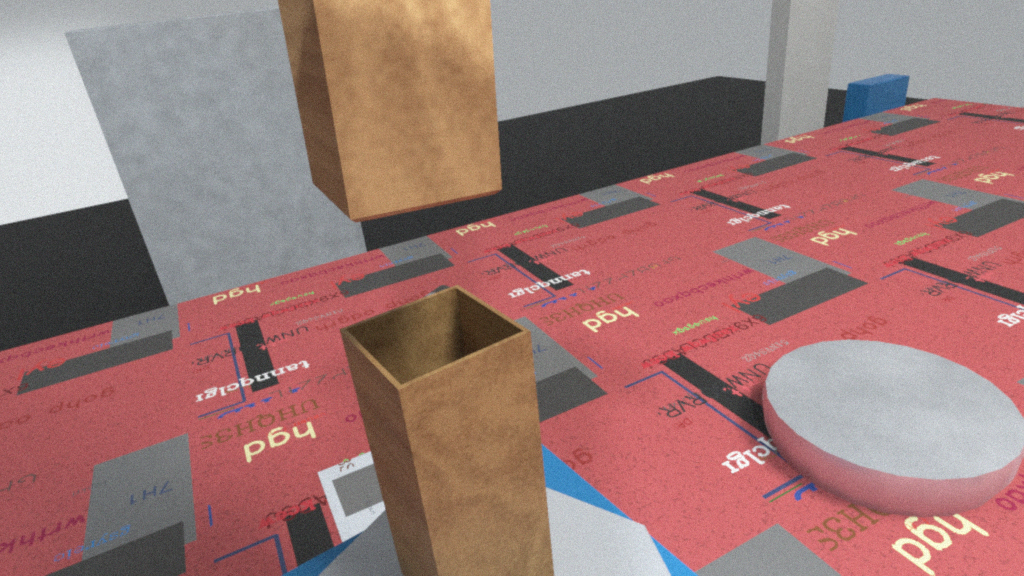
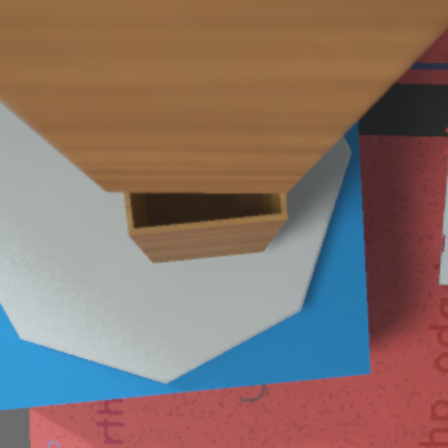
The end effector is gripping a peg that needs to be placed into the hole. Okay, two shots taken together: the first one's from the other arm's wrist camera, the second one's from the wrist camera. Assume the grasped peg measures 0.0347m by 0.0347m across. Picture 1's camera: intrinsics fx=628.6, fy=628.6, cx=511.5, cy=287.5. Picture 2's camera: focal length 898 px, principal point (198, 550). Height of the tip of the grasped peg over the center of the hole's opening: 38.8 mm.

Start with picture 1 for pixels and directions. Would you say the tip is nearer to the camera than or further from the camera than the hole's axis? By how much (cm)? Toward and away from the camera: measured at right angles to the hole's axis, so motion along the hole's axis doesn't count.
nearer, 0.1 cm
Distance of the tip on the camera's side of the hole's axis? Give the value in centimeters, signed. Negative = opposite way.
0.1
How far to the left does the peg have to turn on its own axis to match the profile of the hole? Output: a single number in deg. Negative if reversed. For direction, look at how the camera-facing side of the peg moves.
-6
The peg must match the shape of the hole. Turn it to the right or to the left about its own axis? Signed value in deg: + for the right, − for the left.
6
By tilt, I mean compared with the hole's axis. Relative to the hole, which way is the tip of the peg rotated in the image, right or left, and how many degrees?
Left, 3 degrees
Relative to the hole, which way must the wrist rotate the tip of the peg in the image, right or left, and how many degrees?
Right, 3 degrees
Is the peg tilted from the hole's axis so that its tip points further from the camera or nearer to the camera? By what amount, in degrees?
nearer, 1 deg
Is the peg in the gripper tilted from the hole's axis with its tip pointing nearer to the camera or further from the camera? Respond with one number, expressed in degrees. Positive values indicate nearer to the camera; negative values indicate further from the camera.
1
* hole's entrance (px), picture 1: (431, 330)
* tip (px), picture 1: (403, 191)
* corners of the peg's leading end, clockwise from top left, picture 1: (319, 188), (440, 166), (495, 194), (355, 222)
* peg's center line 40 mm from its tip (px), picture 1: (379, 6)
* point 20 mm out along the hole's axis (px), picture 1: (419, 261)
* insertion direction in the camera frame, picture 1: [0.10, 0.89, 0.45]
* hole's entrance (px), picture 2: (200, 141)
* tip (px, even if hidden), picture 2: (196, 94)
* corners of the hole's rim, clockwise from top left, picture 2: (115, 66), (269, 49), (281, 213), (133, 228)
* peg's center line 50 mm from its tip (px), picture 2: (193, 22)
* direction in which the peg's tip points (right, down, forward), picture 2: [0.01, -0.29, 0.96]
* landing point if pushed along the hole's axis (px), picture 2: (199, 136)
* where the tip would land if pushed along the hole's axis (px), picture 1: (429, 331)
